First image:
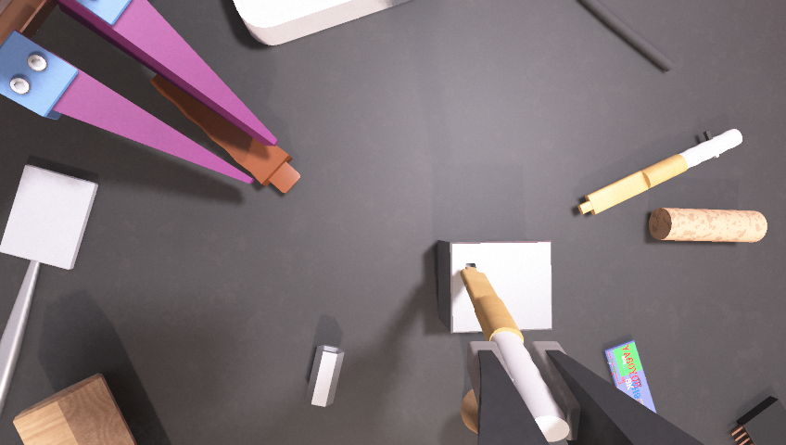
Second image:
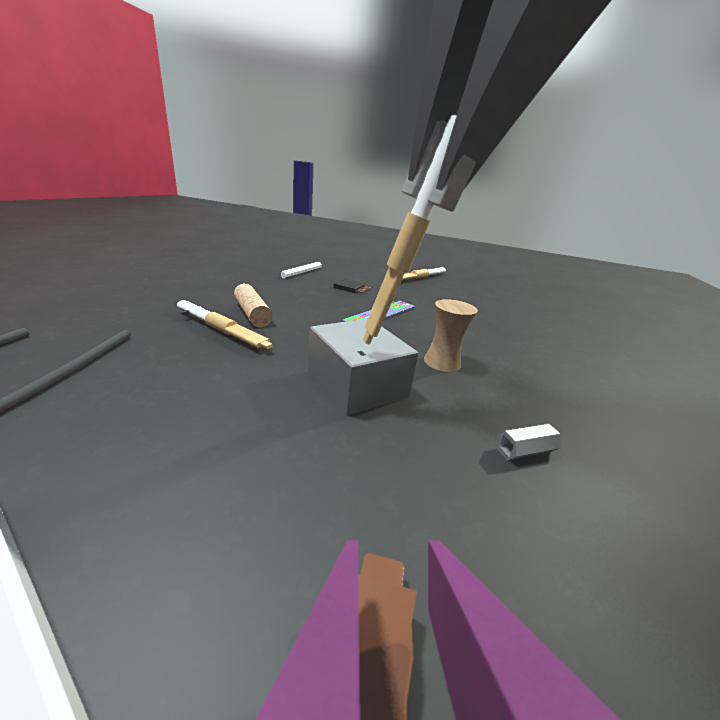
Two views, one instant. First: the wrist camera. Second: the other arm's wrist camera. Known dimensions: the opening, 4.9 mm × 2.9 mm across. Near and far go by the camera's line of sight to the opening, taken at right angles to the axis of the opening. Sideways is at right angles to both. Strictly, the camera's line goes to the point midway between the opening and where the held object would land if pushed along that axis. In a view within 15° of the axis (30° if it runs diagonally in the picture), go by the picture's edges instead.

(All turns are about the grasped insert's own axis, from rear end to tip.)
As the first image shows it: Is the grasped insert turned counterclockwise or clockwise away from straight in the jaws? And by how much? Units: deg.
Clockwise, 12°
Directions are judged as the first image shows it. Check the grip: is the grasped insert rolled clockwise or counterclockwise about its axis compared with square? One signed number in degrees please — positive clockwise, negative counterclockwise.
12
